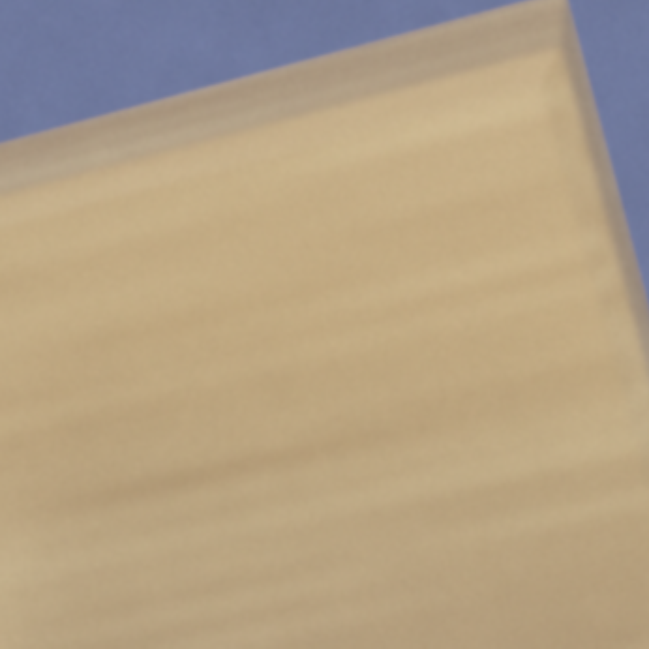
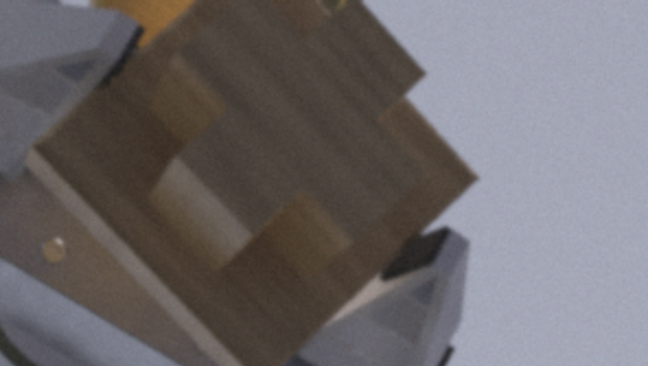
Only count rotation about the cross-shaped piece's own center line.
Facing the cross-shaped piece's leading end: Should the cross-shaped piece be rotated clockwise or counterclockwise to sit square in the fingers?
Counterclockwise
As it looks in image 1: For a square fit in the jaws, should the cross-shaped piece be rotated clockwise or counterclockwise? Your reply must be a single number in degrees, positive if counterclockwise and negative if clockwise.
-16
